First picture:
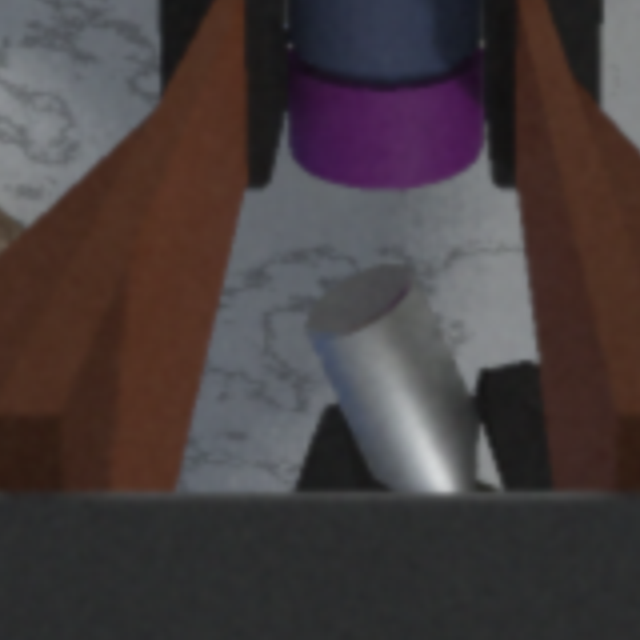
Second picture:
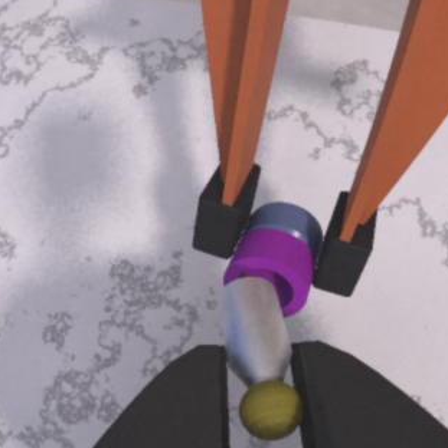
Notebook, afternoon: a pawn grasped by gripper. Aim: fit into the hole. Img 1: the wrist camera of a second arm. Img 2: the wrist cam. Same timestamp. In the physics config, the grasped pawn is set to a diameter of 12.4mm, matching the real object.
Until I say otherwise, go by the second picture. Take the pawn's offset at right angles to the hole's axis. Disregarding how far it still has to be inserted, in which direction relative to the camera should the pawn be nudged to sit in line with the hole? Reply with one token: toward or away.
away
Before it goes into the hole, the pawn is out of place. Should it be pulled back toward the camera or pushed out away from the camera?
Pushed out
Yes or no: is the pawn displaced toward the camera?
Yes
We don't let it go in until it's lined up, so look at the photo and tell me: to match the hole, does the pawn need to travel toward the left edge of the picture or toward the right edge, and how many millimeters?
Toward the right edge, 3.2 mm
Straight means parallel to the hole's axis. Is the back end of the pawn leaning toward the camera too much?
Yes
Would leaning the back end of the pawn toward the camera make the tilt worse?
Yes
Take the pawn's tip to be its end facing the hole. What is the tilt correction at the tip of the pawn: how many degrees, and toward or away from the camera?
7° toward the camera
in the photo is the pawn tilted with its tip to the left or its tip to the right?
left
